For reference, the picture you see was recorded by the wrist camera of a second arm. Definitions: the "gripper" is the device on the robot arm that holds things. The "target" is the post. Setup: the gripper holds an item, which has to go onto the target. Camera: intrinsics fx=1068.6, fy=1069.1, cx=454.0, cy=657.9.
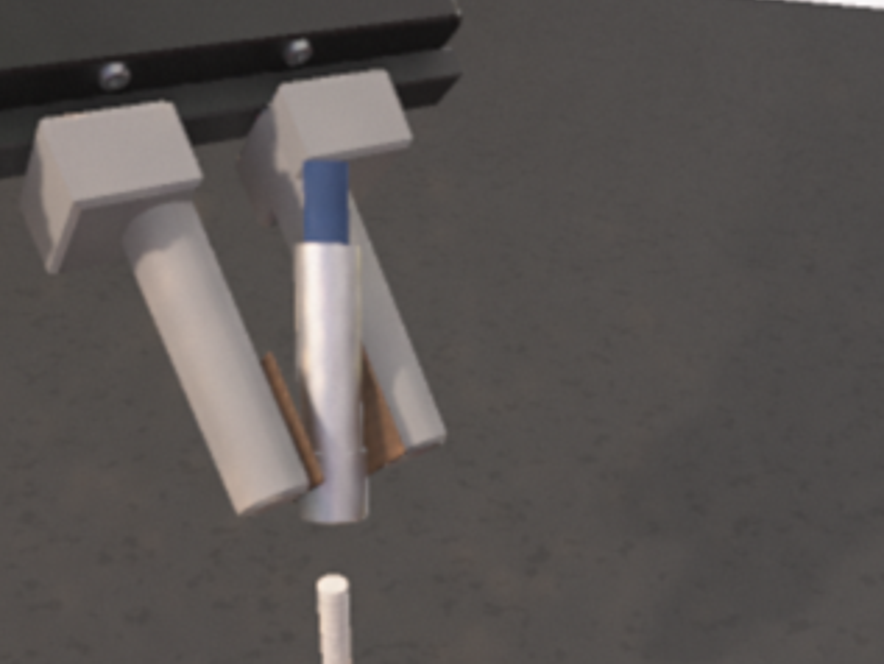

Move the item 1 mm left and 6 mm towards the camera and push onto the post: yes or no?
No. Tilt the item's tail end 22° towards the camera, pivoting on its leading end. Then make that move, and push it straight on.
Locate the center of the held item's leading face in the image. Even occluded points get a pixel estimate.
(332, 516)
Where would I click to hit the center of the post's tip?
(332, 584)
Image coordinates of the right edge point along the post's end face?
(347, 583)
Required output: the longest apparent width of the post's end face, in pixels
29 px
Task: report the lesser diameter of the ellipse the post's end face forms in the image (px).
17 px
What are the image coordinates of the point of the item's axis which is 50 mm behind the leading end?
(326, 227)
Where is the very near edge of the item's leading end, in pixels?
(333, 523)
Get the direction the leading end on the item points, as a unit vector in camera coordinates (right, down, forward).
[-0.02, 0.94, 0.33]
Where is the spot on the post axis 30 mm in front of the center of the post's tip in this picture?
(325, 444)
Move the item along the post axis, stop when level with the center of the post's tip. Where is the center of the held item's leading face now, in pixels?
(334, 565)
